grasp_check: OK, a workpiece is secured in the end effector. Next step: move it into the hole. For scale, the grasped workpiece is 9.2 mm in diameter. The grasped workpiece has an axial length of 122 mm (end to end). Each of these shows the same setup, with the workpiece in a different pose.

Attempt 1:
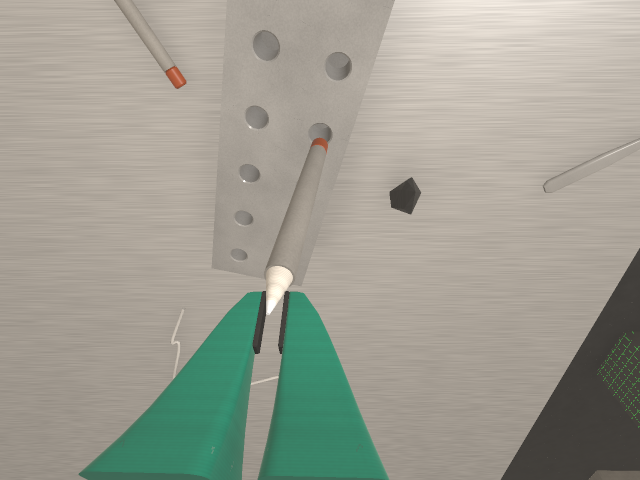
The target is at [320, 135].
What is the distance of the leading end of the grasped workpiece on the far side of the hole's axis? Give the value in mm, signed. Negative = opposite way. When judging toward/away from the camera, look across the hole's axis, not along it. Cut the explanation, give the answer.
5.4
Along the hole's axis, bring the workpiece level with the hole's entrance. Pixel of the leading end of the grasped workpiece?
[320, 144]

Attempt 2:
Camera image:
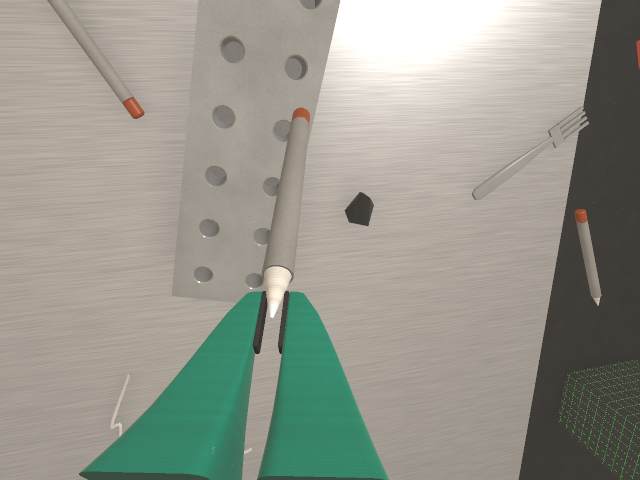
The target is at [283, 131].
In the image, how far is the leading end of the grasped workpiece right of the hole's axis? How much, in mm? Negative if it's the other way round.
8.2
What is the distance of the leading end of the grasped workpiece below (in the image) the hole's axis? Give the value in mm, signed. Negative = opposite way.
-11.0
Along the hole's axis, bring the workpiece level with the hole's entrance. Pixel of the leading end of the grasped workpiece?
[296, 111]

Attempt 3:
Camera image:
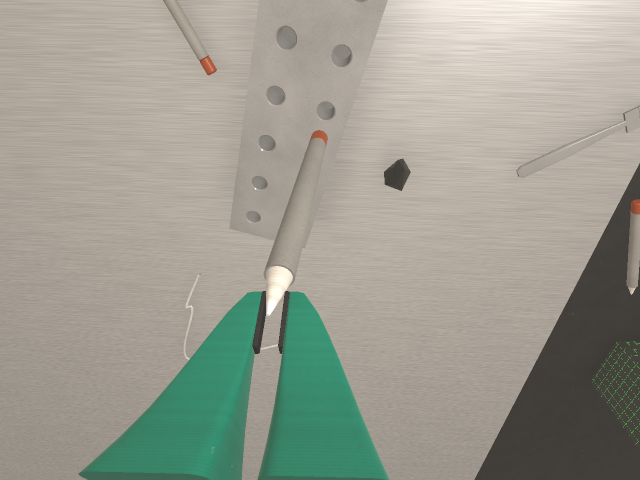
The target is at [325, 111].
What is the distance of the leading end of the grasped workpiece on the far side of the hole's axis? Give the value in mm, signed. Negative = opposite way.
-4.6
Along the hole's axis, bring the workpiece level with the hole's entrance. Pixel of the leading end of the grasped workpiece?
[326, 104]

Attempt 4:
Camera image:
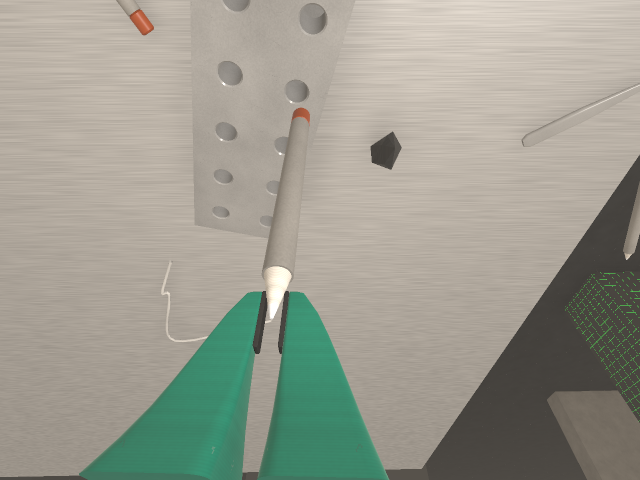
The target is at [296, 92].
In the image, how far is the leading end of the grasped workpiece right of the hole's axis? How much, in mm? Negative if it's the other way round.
3.9
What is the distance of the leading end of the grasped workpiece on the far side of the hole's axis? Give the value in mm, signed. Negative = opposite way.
6.0
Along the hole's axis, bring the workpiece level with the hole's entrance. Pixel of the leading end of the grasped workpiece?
[302, 104]

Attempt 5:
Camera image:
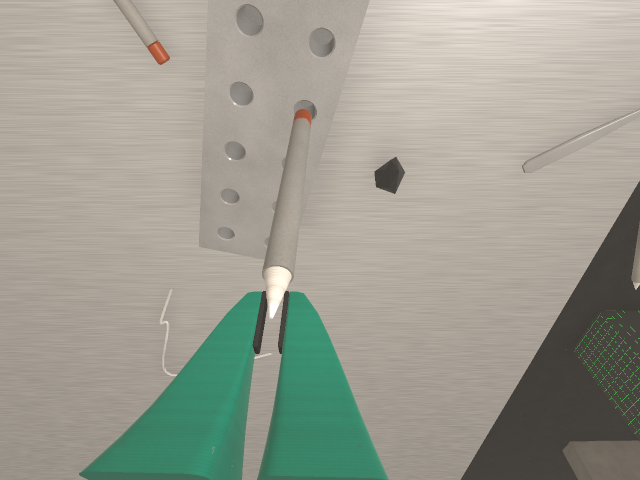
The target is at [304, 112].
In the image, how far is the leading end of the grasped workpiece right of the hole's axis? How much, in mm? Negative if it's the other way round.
-0.5
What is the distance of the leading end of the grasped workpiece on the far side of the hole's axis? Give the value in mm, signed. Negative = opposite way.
-2.0
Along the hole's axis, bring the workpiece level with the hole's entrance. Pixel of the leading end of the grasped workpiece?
[304, 108]

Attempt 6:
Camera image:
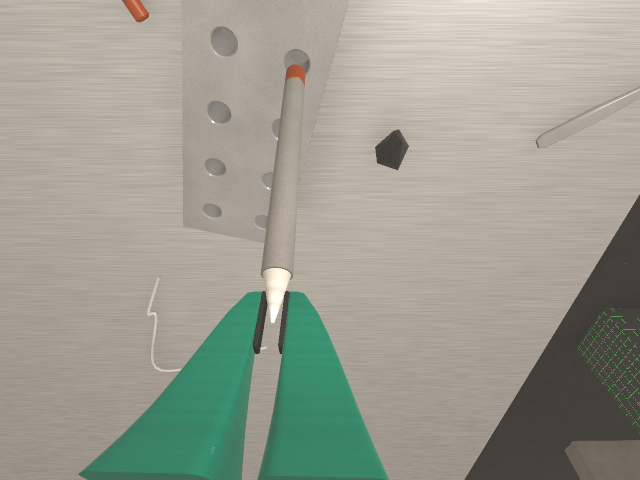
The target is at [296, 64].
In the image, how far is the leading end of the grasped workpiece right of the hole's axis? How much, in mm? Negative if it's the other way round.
0.5
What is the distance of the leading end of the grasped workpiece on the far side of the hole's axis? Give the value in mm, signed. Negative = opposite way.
1.7
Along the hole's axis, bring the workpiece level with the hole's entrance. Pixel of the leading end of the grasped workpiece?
[296, 68]

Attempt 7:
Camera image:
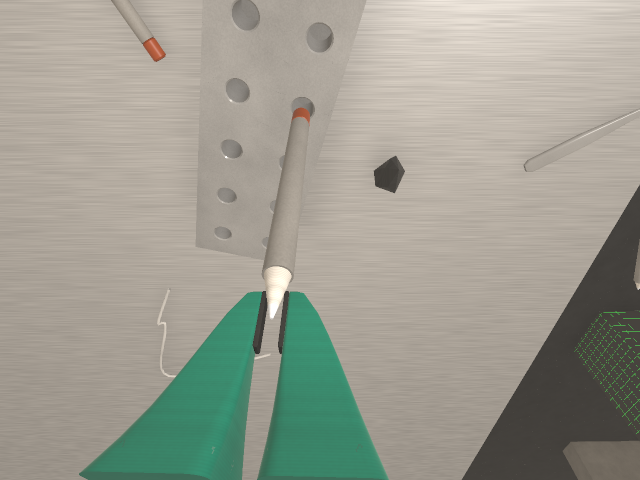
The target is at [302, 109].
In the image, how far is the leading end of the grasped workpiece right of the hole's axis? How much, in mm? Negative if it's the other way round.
0.0
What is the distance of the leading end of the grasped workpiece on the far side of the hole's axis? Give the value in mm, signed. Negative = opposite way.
0.0
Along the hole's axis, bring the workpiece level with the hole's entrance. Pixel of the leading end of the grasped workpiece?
[302, 109]
